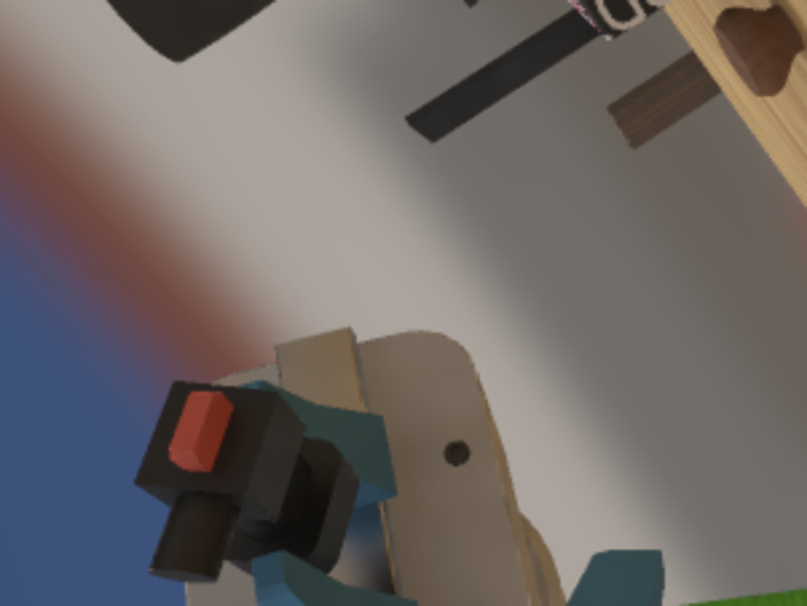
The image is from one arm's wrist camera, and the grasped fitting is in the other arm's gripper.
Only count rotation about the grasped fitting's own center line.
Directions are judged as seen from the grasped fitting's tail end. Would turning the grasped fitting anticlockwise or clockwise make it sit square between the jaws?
clockwise
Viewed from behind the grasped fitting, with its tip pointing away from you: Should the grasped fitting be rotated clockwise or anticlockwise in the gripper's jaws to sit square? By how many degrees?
clockwise, 23 degrees
